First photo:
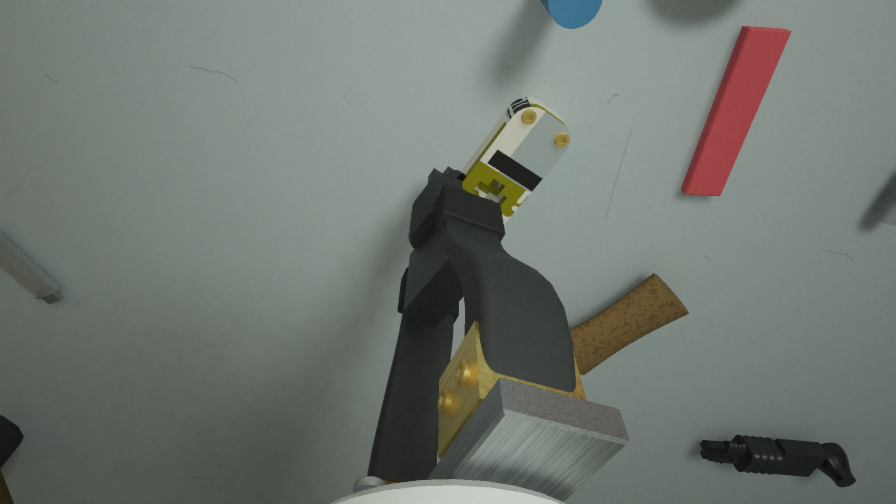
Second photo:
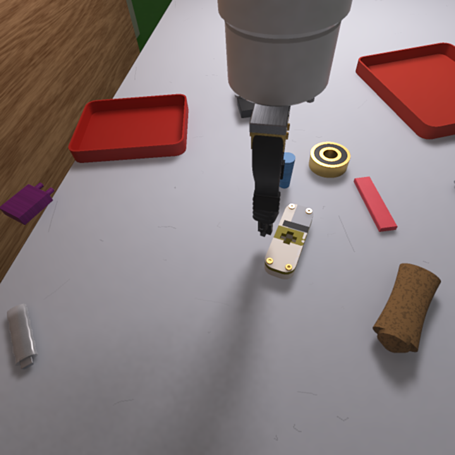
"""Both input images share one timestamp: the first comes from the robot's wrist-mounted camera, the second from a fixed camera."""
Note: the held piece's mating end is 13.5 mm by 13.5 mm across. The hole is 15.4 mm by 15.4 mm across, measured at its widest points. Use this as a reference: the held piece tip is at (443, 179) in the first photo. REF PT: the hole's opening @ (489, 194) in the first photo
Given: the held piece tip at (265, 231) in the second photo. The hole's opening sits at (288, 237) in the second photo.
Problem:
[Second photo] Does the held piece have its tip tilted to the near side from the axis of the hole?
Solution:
Yes
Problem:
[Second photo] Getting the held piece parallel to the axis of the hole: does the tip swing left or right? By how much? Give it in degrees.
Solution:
0.6° left
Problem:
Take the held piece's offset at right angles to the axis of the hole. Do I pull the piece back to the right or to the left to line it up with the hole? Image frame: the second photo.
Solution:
right
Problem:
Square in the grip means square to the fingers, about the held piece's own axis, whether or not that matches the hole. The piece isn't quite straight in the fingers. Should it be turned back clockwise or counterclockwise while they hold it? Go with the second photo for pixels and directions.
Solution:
It should be turned back counterclockwise, 14.2 degrees.
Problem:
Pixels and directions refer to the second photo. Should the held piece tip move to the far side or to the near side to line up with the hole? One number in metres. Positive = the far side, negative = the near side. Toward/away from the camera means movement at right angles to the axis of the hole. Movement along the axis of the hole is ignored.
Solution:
-0.0014
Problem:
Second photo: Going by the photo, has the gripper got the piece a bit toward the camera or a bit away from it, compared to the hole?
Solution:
A bit away from the camera, 1.4 mm.
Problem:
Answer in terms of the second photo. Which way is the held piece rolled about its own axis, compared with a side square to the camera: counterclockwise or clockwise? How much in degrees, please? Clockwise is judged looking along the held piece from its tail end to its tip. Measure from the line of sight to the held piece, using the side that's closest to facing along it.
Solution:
19.8° clockwise
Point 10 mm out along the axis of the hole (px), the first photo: (491, 205)
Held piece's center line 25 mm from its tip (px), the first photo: (443, 205)
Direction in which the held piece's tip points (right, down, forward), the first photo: [0.00, -0.54, 0.84]
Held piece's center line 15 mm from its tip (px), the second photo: (265, 221)
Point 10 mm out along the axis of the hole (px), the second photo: (289, 231)
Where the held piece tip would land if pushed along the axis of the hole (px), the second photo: (264, 233)
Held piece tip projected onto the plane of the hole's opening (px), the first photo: (443, 176)
